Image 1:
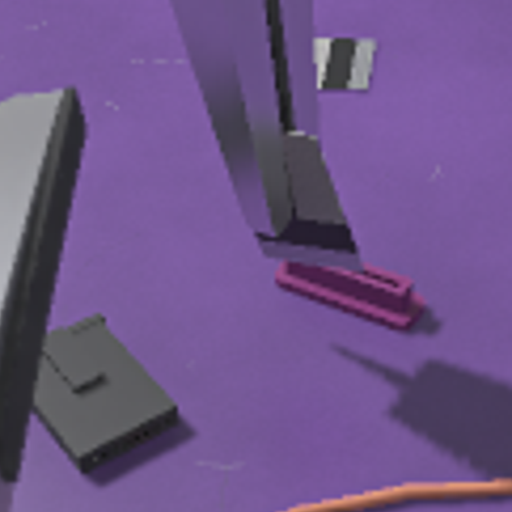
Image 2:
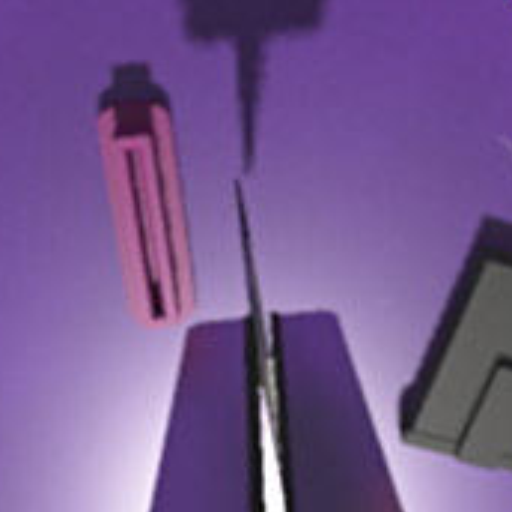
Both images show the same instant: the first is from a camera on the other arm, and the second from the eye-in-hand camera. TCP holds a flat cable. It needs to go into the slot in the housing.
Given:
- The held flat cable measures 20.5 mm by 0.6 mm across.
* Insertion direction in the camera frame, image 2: [-0.03, -0.51, 0.86]
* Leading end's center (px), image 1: (313, 263)
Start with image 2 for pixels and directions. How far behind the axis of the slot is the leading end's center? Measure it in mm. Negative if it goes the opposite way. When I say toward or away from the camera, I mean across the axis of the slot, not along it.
-2.9
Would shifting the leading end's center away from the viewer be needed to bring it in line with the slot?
Yes
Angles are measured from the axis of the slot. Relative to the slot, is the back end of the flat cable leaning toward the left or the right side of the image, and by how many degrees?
Toward the right side, 7 degrees
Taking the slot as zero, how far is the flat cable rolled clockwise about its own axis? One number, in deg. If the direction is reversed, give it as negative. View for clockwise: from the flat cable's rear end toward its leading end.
0
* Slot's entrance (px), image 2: (146, 237)
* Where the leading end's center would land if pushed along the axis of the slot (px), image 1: (317, 307)
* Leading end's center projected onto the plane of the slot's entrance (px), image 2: (244, 221)
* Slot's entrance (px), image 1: (347, 266)
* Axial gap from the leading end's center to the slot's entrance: 9.9 mm
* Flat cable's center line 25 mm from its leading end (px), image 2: (274, 420)
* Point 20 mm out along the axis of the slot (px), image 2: (134, 317)
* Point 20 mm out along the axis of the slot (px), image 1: (342, 176)
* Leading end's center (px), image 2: (245, 257)
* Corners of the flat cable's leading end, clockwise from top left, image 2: (234, 182), (239, 181), (255, 324), (250, 325)
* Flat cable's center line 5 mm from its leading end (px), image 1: (304, 240)
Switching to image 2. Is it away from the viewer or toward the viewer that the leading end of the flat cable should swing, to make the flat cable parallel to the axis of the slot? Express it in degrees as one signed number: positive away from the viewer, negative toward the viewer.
+13
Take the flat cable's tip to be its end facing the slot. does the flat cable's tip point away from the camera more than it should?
no
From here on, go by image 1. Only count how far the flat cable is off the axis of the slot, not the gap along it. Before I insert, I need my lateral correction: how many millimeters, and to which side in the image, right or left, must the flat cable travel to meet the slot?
5.8 mm, right
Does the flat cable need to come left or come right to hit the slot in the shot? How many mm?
Right, 5.8 mm
